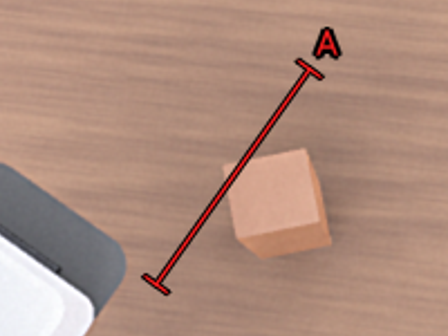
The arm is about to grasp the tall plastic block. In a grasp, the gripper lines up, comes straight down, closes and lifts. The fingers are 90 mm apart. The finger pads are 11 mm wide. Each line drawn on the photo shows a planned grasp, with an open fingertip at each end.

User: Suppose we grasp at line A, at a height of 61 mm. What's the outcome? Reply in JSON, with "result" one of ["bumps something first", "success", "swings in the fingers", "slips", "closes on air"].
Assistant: {"result": "slips"}
